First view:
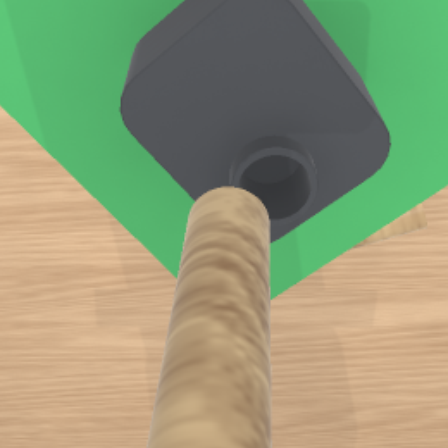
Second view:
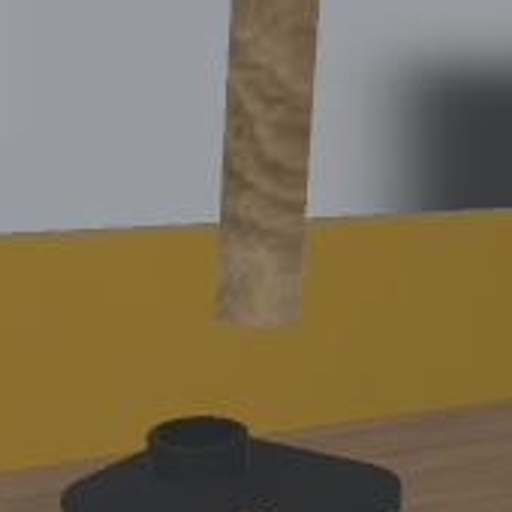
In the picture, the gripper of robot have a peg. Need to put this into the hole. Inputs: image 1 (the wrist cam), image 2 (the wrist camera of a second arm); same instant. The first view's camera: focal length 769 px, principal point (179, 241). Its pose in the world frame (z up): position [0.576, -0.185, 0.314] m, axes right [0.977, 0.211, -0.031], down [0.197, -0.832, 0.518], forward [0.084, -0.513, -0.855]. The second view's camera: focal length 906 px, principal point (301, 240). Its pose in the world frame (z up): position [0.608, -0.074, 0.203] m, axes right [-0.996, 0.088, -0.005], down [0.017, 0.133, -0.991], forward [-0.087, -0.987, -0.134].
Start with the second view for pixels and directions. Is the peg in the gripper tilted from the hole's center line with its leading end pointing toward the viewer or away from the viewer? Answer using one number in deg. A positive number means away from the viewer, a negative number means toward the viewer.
1
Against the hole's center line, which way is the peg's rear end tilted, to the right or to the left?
Right
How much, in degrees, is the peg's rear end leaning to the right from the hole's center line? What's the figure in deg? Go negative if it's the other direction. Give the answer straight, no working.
4
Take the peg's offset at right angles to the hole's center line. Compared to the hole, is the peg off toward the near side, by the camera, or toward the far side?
Toward the near side, 1.5 mm.
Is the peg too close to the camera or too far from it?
Too close
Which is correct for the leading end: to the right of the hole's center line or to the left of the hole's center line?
Right
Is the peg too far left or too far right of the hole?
right
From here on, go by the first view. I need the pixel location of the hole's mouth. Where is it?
(274, 188)
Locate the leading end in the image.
(228, 223)
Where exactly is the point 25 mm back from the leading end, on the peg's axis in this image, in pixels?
(223, 282)
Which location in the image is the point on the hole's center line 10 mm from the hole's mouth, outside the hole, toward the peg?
(277, 206)
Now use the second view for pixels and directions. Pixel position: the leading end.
(256, 316)
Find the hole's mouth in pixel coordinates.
(198, 432)
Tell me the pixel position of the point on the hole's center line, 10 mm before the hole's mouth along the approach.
(197, 389)
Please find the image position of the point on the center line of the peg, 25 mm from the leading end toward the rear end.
(263, 204)
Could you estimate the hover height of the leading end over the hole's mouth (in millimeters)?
26.6 mm
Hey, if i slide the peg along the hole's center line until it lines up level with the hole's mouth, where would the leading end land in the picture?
(258, 432)
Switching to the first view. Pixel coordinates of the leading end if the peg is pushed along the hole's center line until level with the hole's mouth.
(226, 172)
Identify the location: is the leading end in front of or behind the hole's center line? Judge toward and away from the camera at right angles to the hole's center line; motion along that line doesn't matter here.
In front
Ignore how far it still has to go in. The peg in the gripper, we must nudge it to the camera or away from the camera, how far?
Away from the camera, 6.1 mm.
